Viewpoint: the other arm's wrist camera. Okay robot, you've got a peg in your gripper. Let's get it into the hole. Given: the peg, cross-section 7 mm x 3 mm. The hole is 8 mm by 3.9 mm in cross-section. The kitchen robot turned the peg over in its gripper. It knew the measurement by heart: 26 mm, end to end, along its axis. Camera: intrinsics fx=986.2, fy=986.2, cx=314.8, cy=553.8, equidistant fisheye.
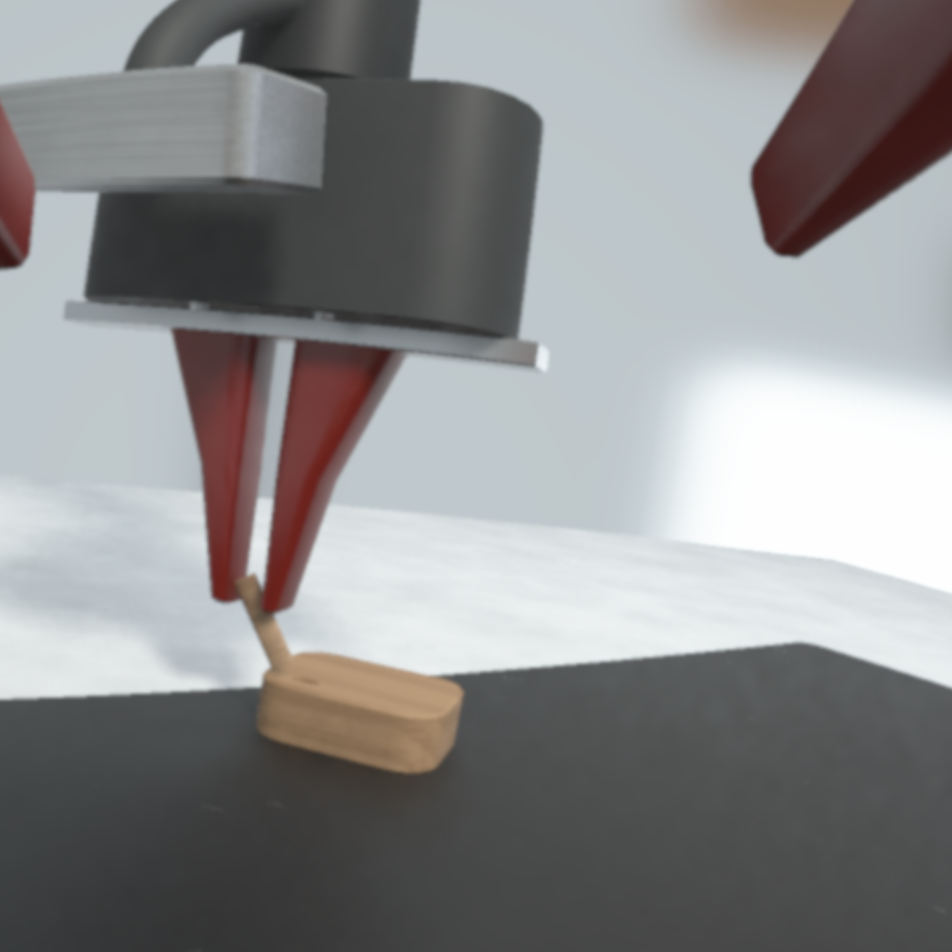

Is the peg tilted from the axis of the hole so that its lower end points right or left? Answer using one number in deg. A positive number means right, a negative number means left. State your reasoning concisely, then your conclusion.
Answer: Lower end at (283, 666)
20 mm back along its center line: (253, 597)
If it were straight, that would be at (293, 593)
The difference has a component of 40.4 px left
At about 3.81 px/mm, that's 40.4 / 3.81 = 10.6 mm
Its tail end leans asin(10.6 / 20) = 32° that way, so its lower end points right
Answer: 32
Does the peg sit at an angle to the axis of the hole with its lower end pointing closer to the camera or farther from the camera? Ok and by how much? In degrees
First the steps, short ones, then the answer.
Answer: If it were straight, the peg would be seen about 74° from end-on
It's seen about 88° from end-on
Its tail end leans 88 - 74 = 14° farther from the camera, so its lower end points closer to the camera
Answer: Closer, 14°
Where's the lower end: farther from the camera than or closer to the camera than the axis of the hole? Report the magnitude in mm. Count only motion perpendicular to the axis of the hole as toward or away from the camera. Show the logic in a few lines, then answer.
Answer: Lower end at (283, 666), hole at (304, 680)
Gap along the axis ≈ 3.1 mm
Pushed straight in, it lands at (282, 677)
Its miss has a component of 0.8 px closer to the camera
Scale that way ≈ 1.07 px/mm
Offset = 0.8 / 1.07 = 0.7 mm
Answer: Closer, 0.7 mm
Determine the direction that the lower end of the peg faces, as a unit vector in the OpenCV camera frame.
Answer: [0.41, 0.91, -0.06]
